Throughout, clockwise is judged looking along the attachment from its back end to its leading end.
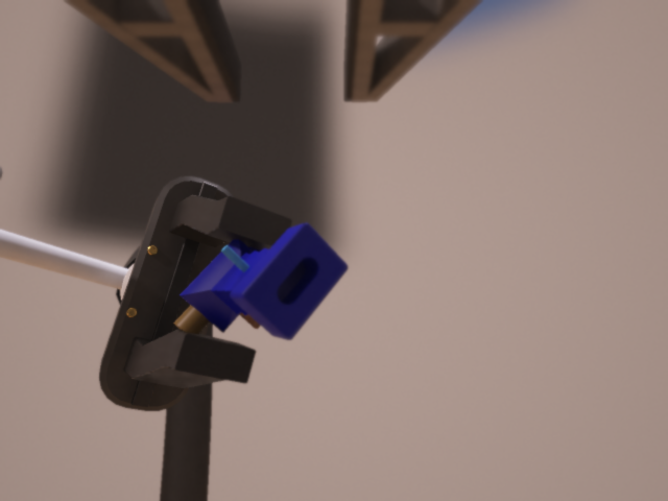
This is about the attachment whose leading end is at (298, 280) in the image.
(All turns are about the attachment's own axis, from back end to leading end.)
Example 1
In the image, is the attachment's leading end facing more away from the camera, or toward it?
toward
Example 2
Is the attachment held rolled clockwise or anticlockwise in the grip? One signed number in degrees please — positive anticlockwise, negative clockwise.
26
